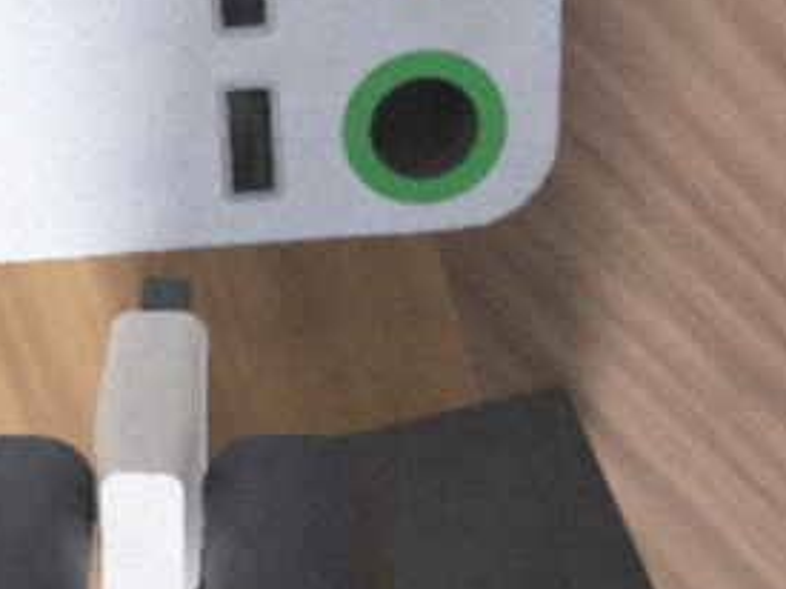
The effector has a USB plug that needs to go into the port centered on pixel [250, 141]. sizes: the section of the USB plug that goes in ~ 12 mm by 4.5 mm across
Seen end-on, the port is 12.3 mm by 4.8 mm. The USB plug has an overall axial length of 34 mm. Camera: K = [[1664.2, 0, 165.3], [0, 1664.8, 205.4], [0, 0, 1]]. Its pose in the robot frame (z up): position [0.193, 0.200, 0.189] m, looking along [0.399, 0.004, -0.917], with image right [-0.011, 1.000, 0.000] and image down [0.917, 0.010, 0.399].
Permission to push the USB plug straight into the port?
No. Tilt the USB plug's rear end 3 degrees to the right, pivoting on its tip. Twist it 4 degrees anticlockwise, as seen from its rear end. Shift the USB plug 10 mm to the right and 7 mm toward the viewer. Then slide it straight in.

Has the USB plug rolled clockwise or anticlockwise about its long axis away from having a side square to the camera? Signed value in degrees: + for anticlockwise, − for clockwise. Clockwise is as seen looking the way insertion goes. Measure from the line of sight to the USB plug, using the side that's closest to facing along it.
6

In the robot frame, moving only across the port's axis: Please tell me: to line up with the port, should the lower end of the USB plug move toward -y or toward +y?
+y

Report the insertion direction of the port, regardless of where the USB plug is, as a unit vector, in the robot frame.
[0.00, 0.00, -1.00]

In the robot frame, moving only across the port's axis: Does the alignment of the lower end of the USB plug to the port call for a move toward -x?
yes

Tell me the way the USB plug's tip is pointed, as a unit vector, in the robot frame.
[-0.01, 0.05, -1.00]

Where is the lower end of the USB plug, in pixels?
x=166, y=334

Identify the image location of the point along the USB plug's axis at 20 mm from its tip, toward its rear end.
x=153, y=449

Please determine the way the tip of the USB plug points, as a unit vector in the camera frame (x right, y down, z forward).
[0.05, -0.41, 0.91]

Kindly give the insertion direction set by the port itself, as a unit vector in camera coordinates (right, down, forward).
[0.00, -0.40, 0.92]

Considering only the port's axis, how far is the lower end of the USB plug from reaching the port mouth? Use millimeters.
30 mm

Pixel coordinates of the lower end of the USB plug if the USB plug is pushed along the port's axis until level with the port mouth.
x=166, y=205

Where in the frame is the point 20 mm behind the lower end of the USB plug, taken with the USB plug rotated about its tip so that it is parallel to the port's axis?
x=166, y=447
